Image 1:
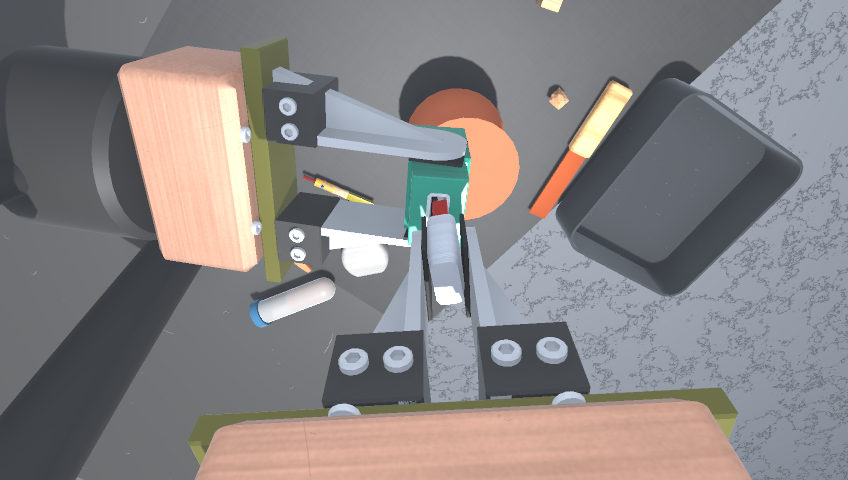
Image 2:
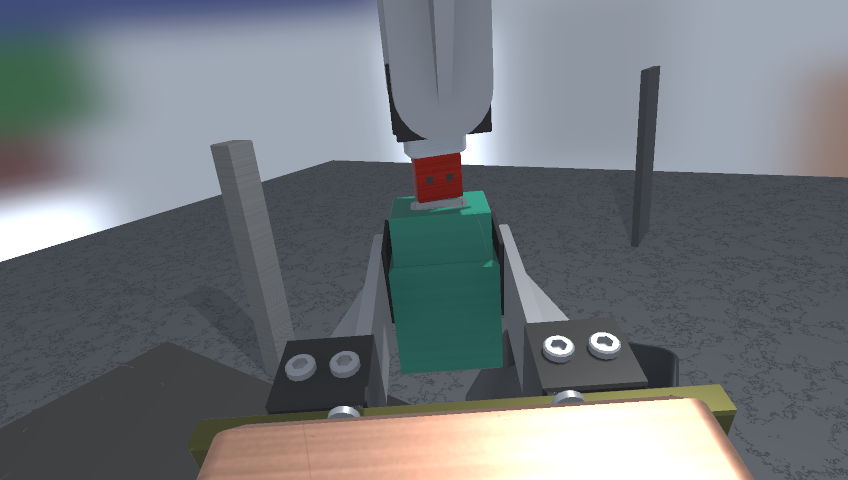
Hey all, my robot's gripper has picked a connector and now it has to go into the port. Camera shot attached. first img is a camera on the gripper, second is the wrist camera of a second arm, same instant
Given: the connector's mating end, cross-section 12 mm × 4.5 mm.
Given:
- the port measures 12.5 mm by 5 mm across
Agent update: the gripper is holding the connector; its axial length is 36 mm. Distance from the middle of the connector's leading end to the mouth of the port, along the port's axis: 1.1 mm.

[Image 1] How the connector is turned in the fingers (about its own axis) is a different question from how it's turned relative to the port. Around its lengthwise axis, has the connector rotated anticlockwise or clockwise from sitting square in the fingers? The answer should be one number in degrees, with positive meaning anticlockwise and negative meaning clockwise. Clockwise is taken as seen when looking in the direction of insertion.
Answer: 6

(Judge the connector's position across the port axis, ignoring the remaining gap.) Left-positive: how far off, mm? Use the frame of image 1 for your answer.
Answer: -1.7 mm

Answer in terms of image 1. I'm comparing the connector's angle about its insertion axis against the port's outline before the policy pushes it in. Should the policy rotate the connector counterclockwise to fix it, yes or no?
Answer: No.

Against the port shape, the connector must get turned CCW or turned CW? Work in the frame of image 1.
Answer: CW
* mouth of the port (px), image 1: [437, 214]
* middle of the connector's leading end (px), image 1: [442, 216]
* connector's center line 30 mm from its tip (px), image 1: [446, 271]
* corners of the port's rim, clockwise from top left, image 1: [431, 196], [446, 197], [443, 231], [427, 230]
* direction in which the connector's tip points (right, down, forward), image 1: [0.00, -0.52, 0.85]
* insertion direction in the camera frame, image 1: [0.00, -0.52, 0.85]
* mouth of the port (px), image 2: [438, 203]
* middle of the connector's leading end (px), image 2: [439, 197]
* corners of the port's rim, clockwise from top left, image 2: [414, 202], [462, 198], [463, 204], [414, 208]
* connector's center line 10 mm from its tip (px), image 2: [436, 160]
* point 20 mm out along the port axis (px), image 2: [432, 125]
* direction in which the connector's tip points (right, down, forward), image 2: [0.09, 0.92, 0.39]
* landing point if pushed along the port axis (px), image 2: [439, 201]
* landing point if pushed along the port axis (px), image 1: [442, 215]
